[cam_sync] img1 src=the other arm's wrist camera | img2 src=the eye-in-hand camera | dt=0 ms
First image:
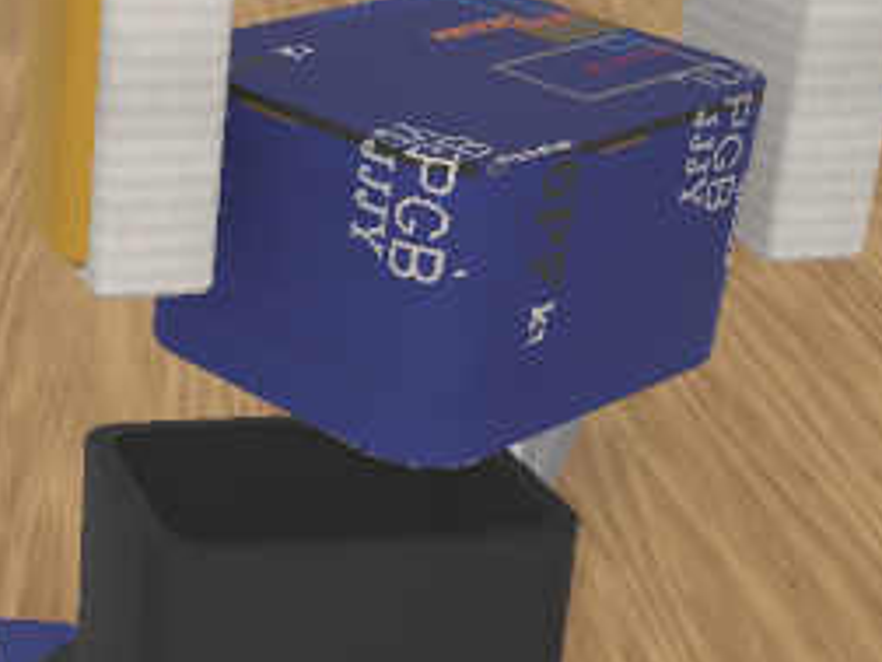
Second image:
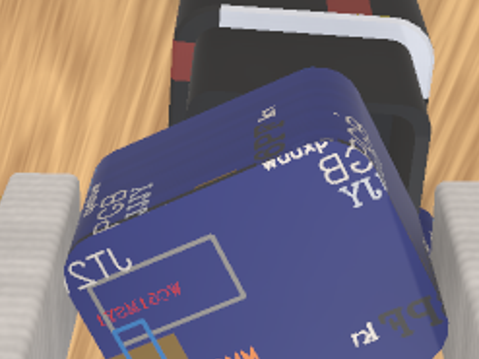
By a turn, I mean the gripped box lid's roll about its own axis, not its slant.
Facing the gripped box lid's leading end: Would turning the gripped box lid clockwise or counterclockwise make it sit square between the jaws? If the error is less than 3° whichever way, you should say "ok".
Counterclockwise
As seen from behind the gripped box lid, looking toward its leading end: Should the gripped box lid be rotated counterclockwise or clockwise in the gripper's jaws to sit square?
Clockwise
